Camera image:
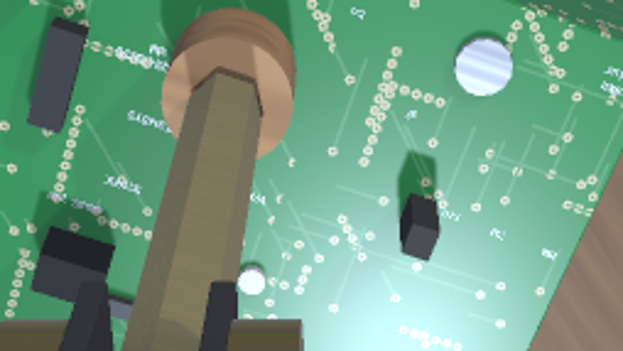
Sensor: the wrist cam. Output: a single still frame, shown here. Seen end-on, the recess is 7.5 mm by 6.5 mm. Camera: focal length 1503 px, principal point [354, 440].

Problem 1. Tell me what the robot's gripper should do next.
It's lined up and straight, so push it straight in.
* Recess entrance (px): [227, 102]
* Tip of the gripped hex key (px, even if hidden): [226, 107]
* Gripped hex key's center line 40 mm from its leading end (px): [185, 301]
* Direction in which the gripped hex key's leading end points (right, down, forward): [0.00, -0.55, 0.84]
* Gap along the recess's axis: 1.2 mm
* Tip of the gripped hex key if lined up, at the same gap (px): [226, 107]
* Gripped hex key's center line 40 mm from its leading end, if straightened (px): [187, 296]
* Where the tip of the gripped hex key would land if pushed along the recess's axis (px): [226, 102]
